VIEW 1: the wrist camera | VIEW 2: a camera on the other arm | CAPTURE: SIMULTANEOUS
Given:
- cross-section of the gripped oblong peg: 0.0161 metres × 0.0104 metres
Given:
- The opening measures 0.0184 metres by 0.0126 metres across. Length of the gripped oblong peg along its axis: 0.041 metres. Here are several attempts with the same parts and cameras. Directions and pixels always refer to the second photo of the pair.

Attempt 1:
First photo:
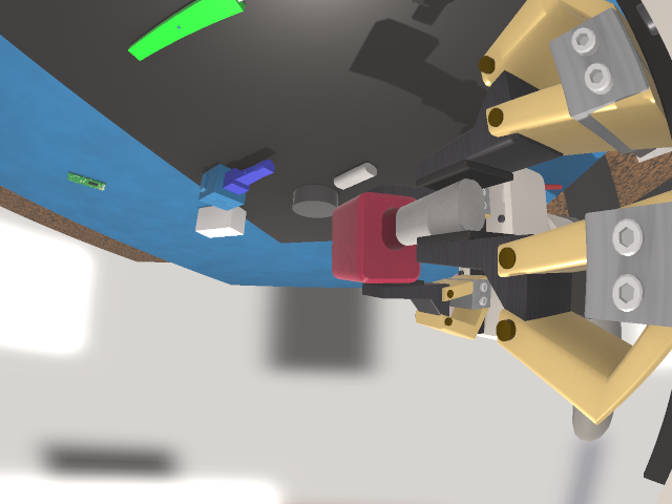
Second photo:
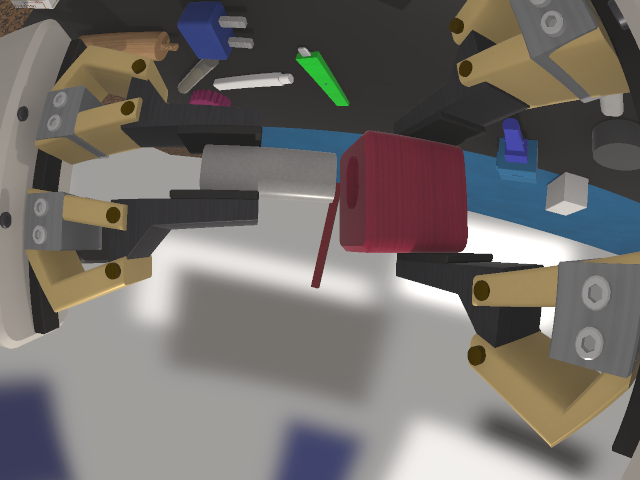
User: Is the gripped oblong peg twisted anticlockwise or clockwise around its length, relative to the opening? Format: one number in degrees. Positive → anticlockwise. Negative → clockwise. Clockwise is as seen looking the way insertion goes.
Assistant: -2
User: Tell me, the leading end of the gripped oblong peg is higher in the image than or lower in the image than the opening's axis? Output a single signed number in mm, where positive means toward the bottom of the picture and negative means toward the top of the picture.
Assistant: -1.0
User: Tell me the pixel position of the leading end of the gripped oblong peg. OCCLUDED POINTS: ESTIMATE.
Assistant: x=332, y=178
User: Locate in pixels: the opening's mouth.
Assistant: x=352, y=182
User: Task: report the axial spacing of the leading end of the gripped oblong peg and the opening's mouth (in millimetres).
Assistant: 7.0 mm

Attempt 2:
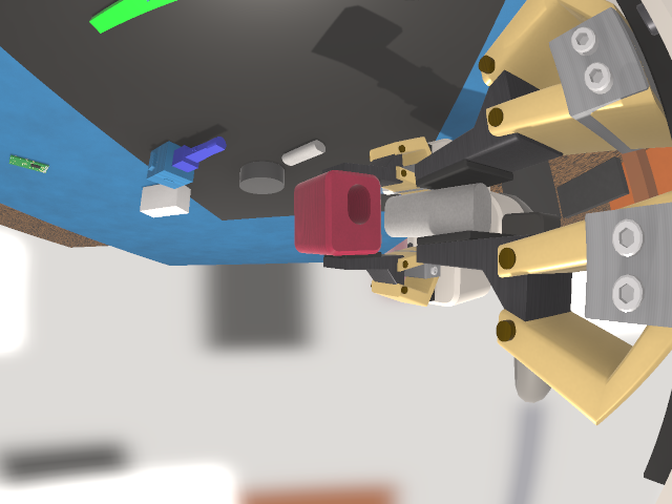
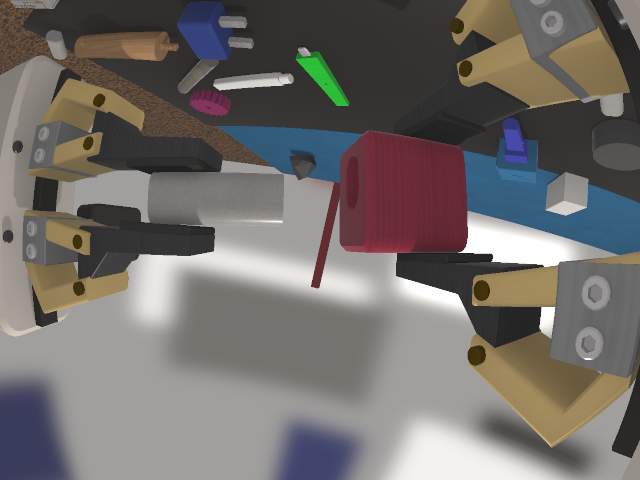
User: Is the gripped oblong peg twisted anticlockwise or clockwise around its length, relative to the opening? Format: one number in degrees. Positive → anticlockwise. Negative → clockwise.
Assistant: -5
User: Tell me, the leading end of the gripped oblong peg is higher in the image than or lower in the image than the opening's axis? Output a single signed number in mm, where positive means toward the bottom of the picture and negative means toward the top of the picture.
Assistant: 6.8
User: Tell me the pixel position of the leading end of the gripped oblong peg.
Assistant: x=282, y=200
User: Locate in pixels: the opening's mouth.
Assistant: x=352, y=182
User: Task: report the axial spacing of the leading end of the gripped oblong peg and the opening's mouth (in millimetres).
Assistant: 22.9 mm

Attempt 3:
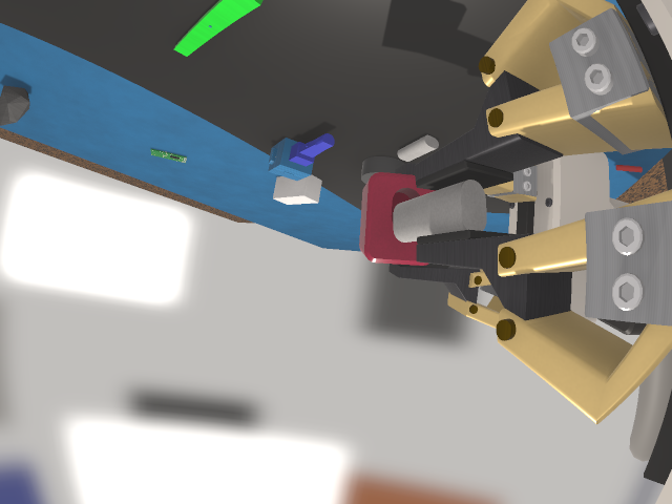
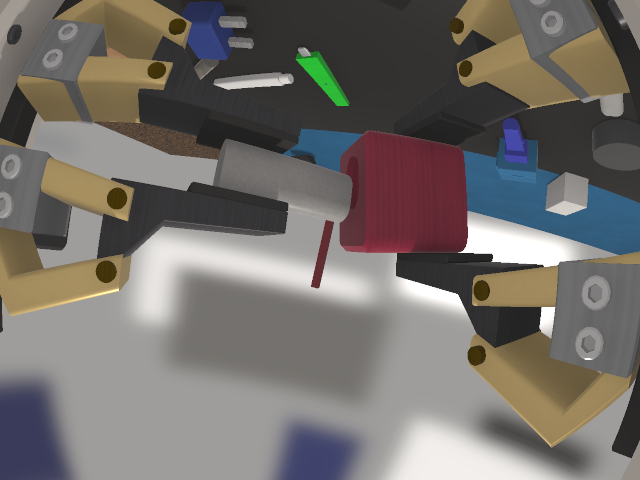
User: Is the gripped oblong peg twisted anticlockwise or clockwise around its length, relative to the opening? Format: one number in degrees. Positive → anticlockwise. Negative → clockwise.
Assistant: 2
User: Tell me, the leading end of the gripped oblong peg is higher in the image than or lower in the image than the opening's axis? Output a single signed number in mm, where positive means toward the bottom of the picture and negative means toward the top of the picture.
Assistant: 5.5
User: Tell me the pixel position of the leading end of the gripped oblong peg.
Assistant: x=341, y=198
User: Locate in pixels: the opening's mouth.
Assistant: x=352, y=182
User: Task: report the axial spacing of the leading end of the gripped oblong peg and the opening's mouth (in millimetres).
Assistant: 3.2 mm

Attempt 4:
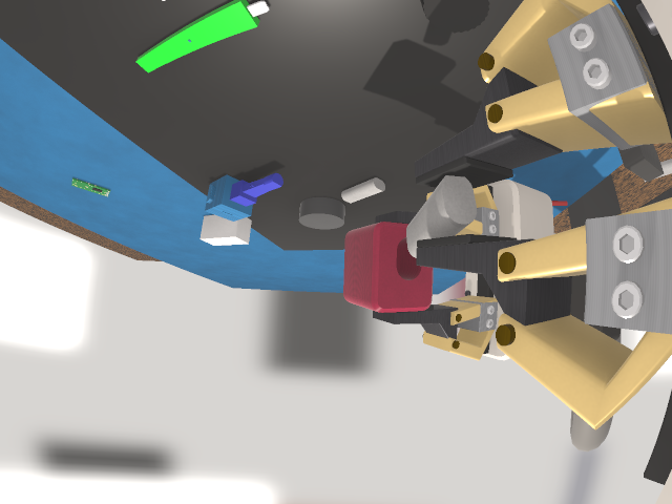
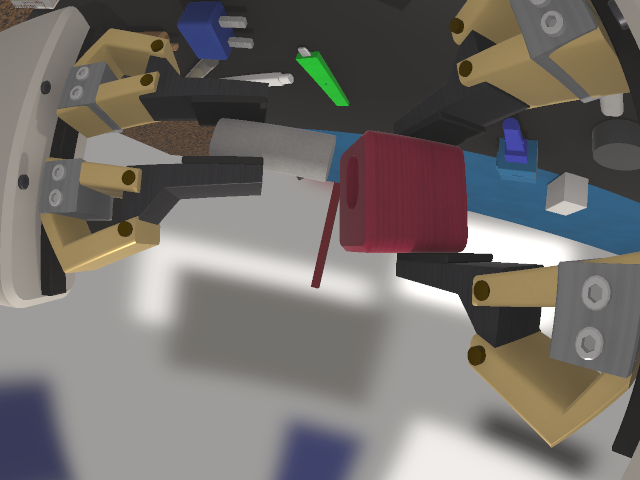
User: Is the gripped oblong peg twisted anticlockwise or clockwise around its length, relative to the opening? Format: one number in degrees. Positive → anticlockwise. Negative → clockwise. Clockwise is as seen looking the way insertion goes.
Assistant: 1
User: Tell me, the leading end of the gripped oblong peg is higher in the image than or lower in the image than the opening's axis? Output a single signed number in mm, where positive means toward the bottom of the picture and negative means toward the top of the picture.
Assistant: -7.3
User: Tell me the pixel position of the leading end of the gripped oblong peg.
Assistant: x=330, y=158
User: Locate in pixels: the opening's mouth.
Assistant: x=352, y=182
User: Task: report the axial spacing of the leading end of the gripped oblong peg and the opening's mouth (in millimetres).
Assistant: 7.2 mm

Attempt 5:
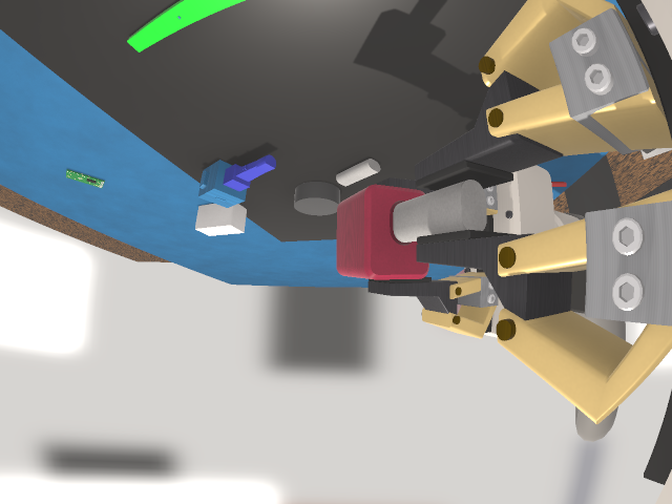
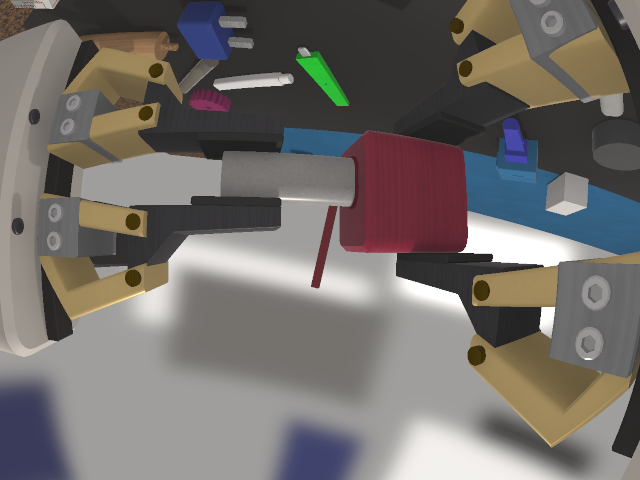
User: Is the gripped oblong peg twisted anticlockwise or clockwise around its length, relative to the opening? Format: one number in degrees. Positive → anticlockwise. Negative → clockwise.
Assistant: 0
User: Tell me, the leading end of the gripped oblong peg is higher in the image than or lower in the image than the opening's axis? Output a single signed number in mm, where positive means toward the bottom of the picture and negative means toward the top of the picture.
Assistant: 0.0
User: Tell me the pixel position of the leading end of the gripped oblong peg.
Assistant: x=349, y=182
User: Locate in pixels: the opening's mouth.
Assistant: x=352, y=182
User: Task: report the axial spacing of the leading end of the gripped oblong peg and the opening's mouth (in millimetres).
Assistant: 0.8 mm
